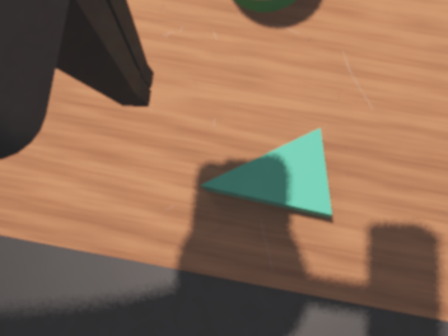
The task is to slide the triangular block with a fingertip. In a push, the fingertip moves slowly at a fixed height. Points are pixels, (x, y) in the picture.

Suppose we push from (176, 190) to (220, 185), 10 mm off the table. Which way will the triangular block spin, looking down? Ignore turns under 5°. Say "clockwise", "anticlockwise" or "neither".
neither
